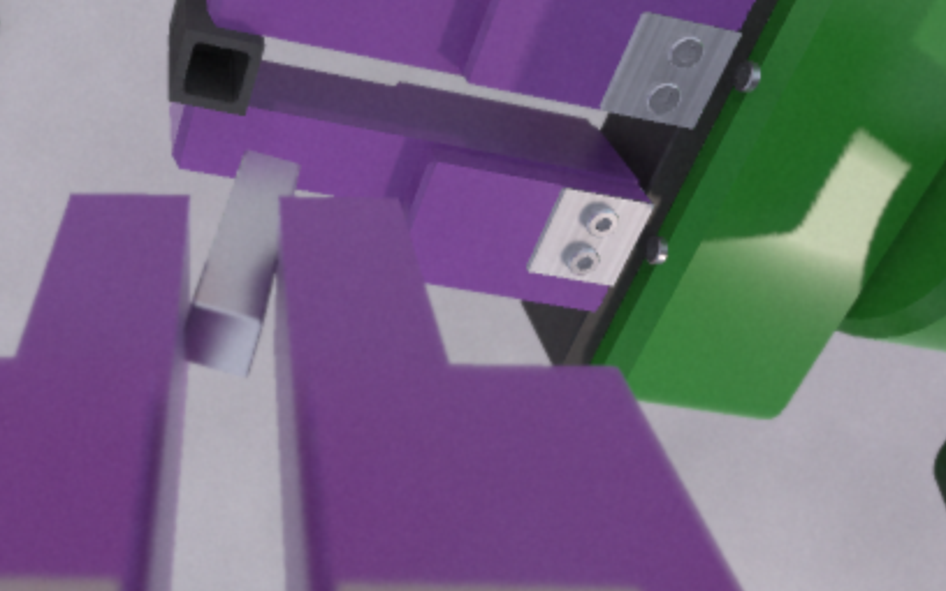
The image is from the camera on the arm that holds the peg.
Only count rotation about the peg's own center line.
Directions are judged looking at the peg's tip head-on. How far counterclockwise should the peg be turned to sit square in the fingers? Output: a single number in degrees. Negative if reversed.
-12
